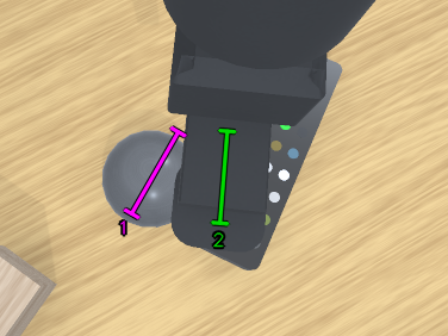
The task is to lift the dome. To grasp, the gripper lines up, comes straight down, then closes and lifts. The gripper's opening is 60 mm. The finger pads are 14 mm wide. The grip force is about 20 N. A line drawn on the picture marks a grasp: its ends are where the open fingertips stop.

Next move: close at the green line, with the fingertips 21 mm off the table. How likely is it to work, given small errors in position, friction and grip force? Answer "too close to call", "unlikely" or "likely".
unlikely
